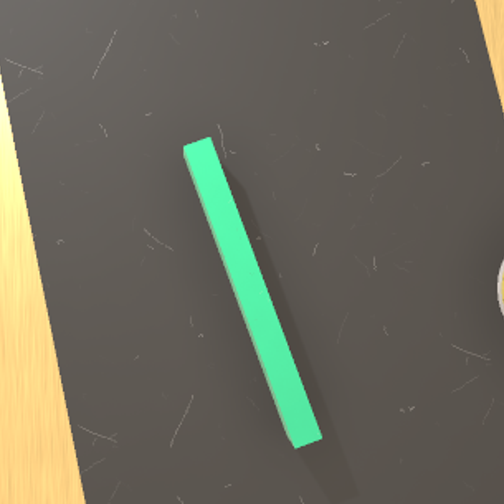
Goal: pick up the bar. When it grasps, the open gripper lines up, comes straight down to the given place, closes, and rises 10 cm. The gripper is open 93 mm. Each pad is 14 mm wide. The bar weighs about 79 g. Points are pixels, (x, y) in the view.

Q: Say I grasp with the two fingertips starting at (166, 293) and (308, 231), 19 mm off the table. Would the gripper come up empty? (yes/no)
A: no
